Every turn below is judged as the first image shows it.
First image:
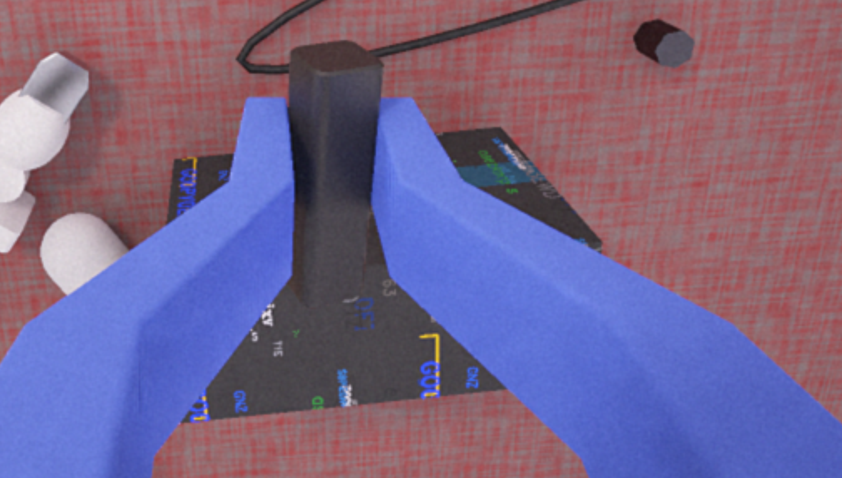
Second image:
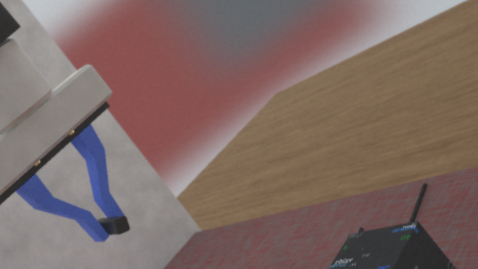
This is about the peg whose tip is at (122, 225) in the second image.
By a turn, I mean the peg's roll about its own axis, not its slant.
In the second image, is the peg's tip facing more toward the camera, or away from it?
Toward
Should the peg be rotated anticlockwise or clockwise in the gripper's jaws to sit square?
Clockwise
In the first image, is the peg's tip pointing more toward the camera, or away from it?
Away
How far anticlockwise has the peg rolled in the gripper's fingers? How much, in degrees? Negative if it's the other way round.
22
